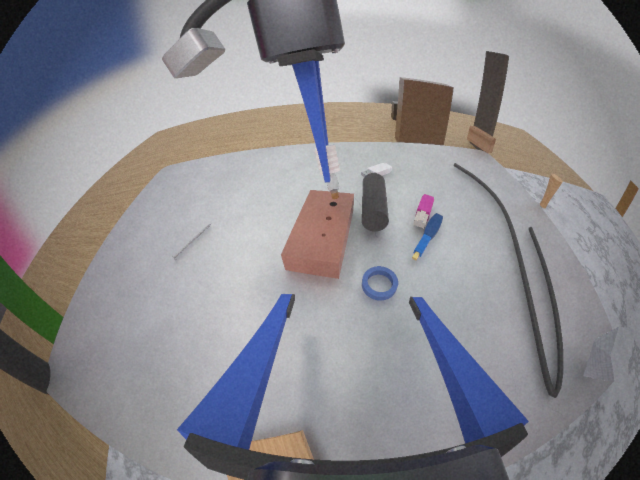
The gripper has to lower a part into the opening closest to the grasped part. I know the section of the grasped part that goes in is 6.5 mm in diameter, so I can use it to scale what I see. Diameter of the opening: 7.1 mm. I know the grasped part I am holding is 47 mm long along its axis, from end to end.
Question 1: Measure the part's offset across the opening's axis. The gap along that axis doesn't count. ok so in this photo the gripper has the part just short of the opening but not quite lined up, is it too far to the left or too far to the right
too far to the right
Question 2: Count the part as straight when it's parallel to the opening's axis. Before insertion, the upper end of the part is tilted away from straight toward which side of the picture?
Left
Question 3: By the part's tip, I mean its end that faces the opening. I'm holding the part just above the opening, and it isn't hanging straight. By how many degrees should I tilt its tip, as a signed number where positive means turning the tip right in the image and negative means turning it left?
-10°
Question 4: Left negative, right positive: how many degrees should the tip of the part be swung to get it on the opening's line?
-10°
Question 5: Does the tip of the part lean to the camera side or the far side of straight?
It leans to the camera side, by 19°.
